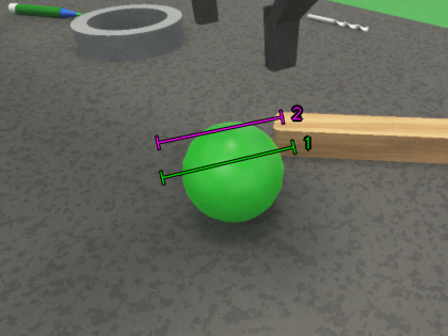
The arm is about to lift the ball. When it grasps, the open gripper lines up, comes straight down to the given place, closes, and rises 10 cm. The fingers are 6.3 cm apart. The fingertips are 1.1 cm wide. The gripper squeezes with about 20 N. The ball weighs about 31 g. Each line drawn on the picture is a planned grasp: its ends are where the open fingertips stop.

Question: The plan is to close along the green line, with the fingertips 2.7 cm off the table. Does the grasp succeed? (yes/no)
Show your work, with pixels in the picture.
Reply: Open fingertips: (162, 177) and (293, 147)
Way in: clear.
The fingers overlap it by 1.9 cm from their tips.
Width at the pads: 4.4 cm
Once gripped, the pads press on it about 10° from head-on.
Weight: about 31 g
Center of mass: (233, 172), 0.2 cm horizontally from the middle of where it's gripped
The pads can hold that.
Answer: yes
